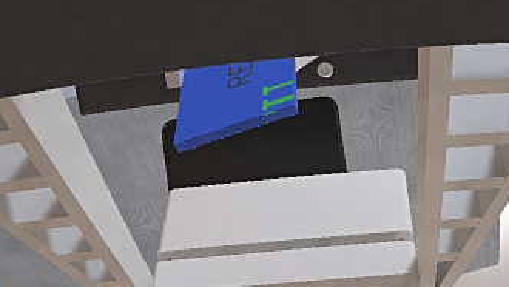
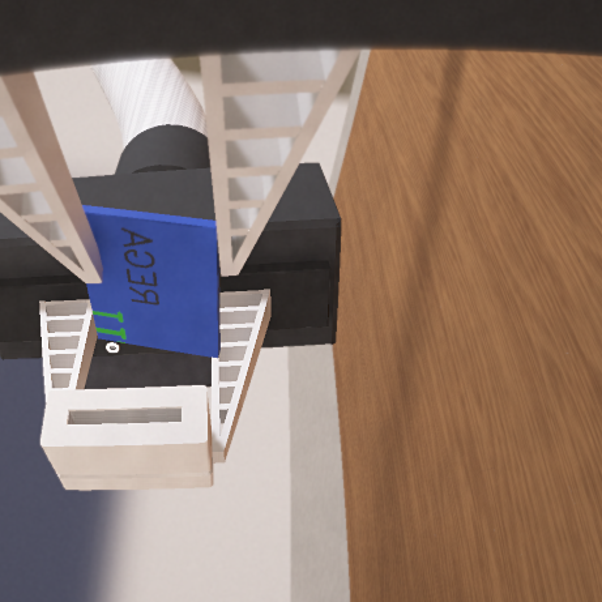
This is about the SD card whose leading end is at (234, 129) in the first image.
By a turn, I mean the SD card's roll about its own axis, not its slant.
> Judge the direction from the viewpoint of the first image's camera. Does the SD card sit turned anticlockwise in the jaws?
yes
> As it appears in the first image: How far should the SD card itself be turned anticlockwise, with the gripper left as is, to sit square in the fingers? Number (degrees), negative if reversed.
-13
